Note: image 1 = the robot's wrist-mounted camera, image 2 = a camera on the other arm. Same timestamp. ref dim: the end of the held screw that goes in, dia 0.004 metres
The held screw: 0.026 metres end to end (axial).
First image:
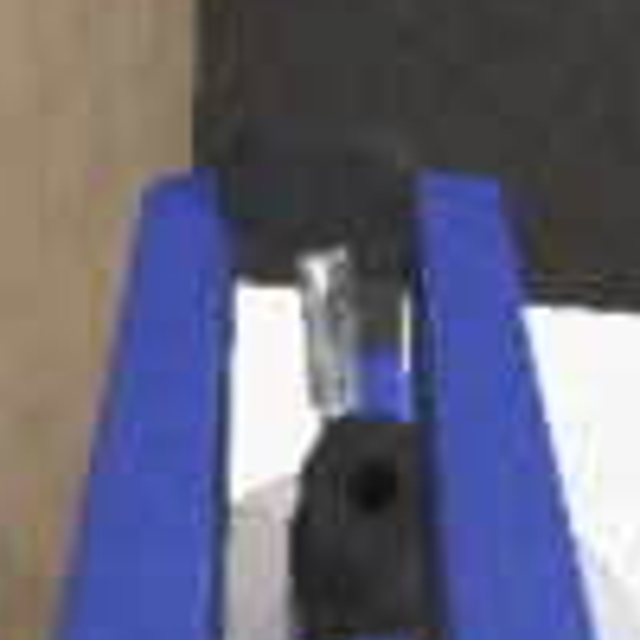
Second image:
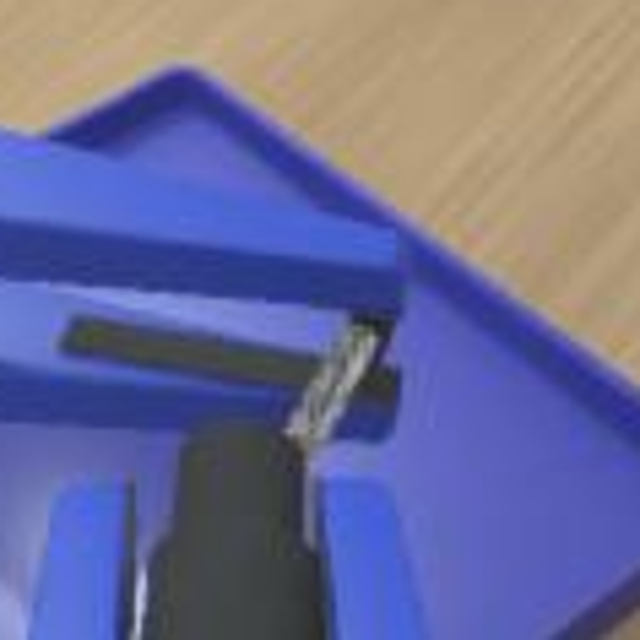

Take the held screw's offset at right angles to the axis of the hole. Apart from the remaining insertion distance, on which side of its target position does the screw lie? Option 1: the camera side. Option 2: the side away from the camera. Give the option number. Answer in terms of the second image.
2
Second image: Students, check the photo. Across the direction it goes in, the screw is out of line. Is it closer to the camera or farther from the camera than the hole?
Farther
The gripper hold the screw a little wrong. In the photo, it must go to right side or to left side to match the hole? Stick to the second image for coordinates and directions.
Left side
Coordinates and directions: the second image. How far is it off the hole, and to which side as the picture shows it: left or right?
5.3 mm to the right
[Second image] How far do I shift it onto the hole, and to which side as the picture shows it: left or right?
5.3 mm to the left
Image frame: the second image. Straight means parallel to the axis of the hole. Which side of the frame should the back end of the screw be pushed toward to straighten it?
Left
